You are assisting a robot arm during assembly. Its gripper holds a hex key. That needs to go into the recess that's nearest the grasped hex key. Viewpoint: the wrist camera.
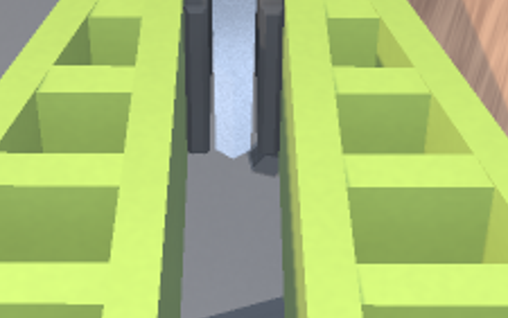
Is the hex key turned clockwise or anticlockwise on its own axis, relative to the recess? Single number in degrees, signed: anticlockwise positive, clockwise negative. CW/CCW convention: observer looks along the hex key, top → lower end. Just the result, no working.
-14

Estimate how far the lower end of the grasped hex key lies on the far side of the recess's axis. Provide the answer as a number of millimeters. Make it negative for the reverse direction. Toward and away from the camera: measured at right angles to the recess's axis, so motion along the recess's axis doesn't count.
-1
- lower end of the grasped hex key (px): (233, 141)
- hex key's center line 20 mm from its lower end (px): (233, 67)
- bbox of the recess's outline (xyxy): [250, 138, 288, 174]
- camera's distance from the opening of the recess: 15.3 cm
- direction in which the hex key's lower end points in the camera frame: [-0.01, 0.51, 0.86]
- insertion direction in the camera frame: [0.08, 0.50, 0.86]
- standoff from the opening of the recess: 9 mm
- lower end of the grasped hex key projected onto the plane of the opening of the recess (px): (239, 168)
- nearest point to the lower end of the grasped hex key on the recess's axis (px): (264, 128)
